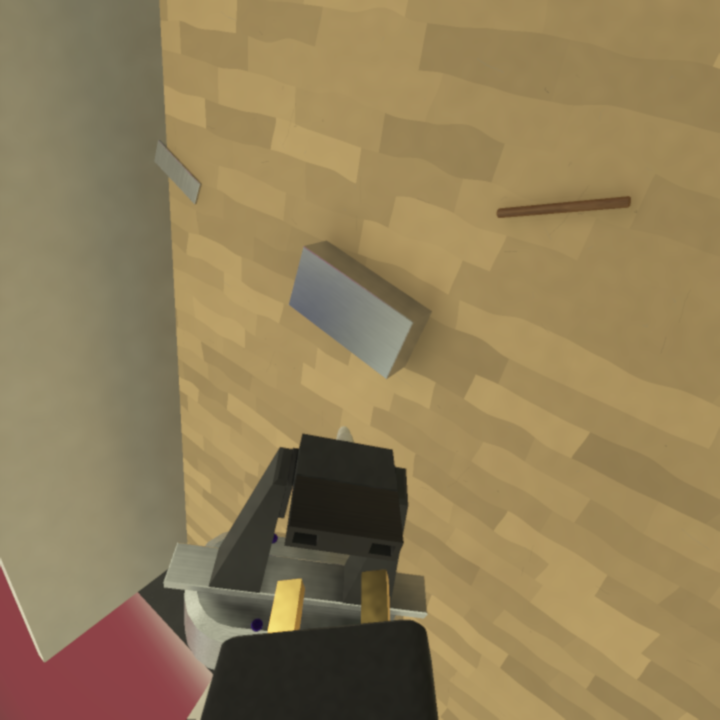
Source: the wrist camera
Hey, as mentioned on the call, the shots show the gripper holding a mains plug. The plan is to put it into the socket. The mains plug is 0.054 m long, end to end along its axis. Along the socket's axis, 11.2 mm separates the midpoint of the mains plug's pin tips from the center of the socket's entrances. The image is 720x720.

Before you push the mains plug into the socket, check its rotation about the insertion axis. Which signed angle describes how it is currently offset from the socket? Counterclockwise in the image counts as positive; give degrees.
+23.9°
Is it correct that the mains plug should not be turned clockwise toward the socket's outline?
No
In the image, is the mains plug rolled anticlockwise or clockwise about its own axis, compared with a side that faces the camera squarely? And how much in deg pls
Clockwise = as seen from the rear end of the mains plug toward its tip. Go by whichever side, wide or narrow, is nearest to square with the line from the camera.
14.5 degrees anticlockwise
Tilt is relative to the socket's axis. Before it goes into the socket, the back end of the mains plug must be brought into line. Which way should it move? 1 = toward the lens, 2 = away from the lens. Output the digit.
2
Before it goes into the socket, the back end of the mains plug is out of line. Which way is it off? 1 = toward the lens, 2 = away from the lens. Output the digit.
1
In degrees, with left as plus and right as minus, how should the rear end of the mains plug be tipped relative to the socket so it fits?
-2.1°
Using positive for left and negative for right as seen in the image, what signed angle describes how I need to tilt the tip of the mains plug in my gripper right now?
2.1°
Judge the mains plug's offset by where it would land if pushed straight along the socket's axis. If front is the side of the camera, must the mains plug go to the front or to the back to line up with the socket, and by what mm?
To the back, 1 mm.
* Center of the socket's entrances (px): (344, 544)
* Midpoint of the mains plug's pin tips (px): (333, 578)
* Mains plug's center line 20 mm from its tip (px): (326, 658)
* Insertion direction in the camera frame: [-0.03, -0.52, 0.86]
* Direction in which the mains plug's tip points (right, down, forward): [0.00, -0.47, 0.88]
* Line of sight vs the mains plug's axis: 52.9 degrees
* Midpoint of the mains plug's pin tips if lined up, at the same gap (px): (343, 580)
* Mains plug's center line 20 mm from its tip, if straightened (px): (330, 661)
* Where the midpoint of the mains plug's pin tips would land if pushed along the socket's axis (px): (334, 542)
